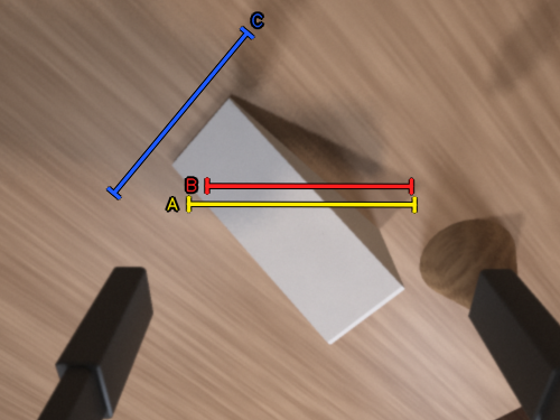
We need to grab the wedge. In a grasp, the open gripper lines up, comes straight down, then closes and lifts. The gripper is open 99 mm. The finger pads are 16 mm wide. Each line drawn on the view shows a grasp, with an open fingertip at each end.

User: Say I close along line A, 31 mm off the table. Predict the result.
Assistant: It slips out of the fingers as they lift.
